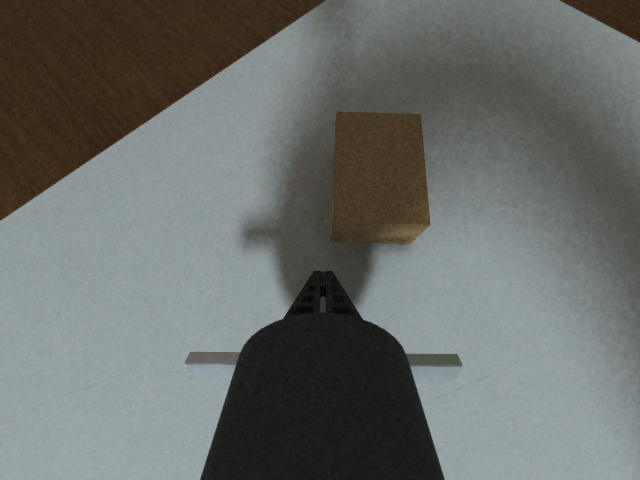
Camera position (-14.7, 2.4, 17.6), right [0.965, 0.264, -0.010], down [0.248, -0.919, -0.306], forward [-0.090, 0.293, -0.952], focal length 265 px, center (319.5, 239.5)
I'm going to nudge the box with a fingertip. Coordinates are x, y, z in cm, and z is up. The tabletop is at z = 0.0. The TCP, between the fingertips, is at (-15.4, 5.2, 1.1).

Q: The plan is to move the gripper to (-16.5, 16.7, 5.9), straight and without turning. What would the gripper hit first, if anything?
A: The box
